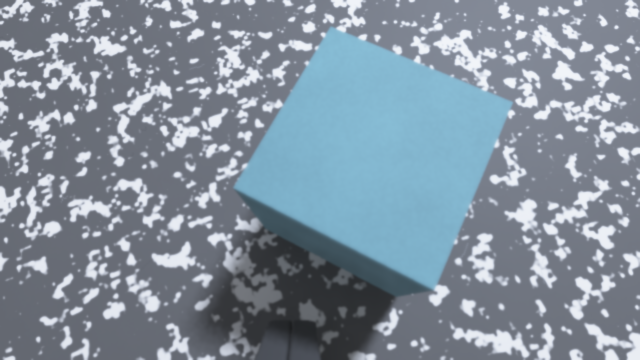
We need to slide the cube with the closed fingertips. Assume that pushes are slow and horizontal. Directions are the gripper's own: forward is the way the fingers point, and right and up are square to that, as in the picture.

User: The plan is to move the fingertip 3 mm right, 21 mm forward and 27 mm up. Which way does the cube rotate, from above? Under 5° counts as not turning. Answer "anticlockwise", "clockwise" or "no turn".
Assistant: clockwise

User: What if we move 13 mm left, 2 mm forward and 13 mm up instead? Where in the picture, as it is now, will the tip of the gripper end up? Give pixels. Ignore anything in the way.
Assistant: [244, 282]
